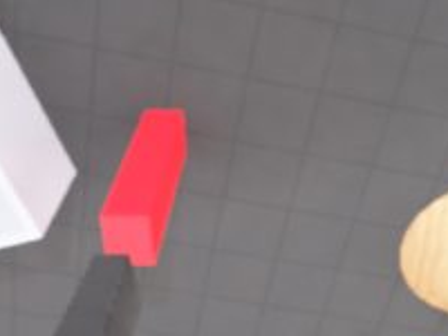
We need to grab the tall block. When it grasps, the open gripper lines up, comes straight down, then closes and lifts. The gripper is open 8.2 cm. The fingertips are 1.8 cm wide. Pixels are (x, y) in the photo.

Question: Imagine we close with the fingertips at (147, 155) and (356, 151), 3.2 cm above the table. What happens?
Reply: A finger hits the tall block on the way in.
